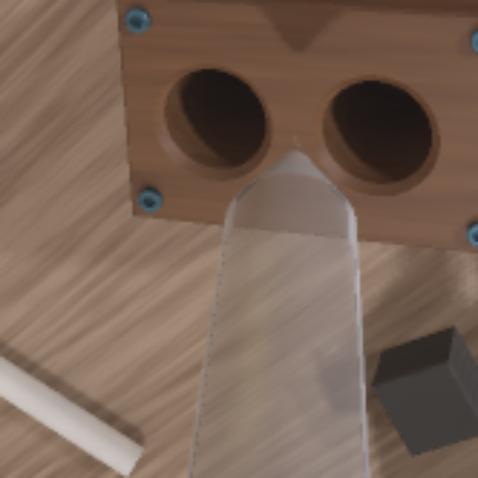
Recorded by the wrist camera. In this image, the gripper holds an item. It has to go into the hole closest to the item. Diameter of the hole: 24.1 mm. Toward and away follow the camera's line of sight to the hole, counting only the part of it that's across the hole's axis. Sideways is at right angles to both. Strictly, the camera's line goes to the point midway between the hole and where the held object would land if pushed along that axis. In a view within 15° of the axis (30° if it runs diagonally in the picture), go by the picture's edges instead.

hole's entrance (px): [374, 136]
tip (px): [293, 163]
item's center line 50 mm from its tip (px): [284, 348]
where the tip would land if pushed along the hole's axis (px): [320, 118]
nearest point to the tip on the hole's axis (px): [353, 184]
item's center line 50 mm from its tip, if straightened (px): [206, 311]
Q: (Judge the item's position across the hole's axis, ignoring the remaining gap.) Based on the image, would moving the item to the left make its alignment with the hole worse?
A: Yes
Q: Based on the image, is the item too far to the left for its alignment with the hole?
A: Yes
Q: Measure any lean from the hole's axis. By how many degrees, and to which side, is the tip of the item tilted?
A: 15° to the left
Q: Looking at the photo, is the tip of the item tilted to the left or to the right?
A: To the left.
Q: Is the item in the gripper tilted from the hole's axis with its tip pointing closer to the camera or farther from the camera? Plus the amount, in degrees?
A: 0°
